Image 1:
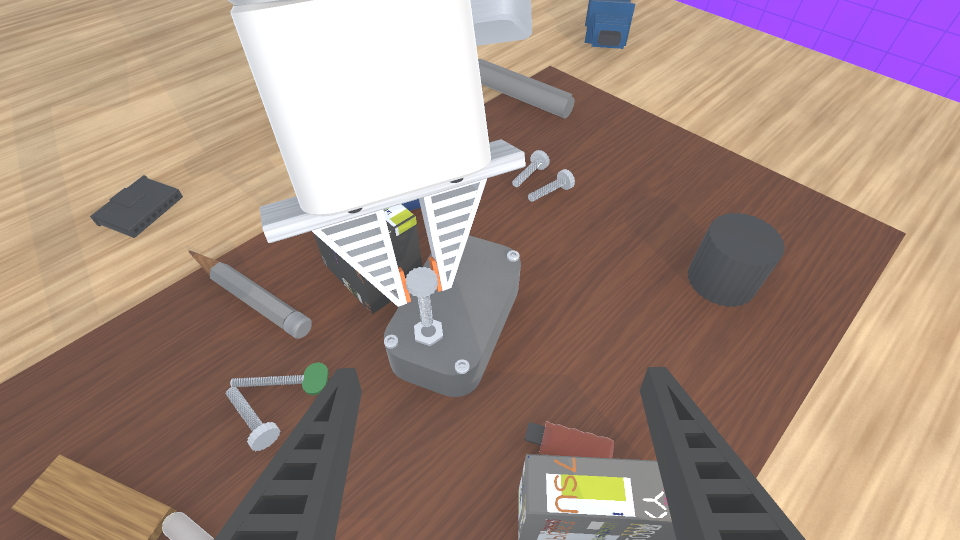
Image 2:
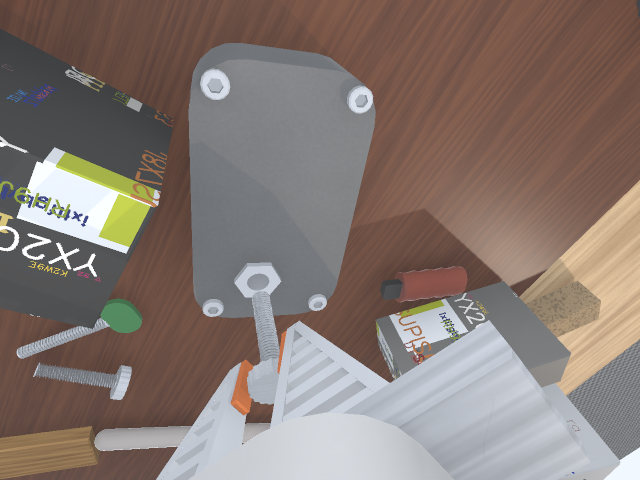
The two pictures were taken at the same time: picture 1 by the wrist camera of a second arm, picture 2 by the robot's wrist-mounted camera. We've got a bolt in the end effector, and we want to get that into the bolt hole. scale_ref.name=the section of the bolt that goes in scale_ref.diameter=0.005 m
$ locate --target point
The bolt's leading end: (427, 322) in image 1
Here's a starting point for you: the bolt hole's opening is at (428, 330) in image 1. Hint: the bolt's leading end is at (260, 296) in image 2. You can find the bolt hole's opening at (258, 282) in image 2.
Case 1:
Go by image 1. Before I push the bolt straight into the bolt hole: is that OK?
Yes. It's lined up and straight, so guide it straight in.
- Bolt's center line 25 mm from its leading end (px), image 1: (422, 286)
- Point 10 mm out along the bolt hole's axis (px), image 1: (426, 317)
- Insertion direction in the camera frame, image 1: [0.00, 0.63, 0.77]
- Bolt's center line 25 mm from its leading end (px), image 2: (273, 371)
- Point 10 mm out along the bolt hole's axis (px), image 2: (262, 306)
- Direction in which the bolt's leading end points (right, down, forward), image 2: [-0.23, -0.57, 0.79]
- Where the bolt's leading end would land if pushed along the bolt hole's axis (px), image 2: (258, 282)
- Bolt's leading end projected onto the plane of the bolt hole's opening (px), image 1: (428, 330)
